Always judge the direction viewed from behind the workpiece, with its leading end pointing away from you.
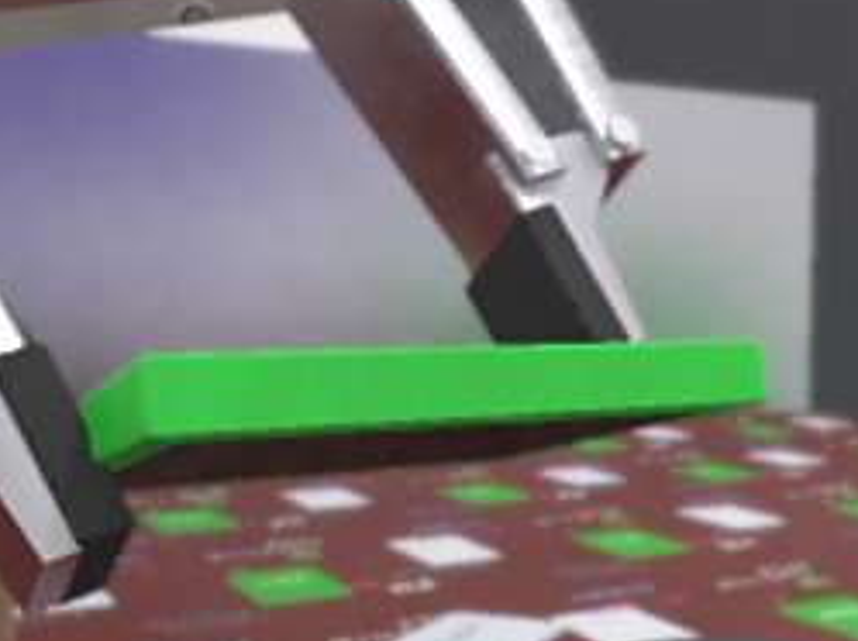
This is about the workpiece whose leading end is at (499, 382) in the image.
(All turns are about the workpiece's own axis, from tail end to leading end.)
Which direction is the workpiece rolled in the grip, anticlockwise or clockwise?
Anticlockwise
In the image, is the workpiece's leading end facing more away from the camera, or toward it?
Toward
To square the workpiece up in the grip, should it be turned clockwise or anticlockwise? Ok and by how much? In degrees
16° clockwise
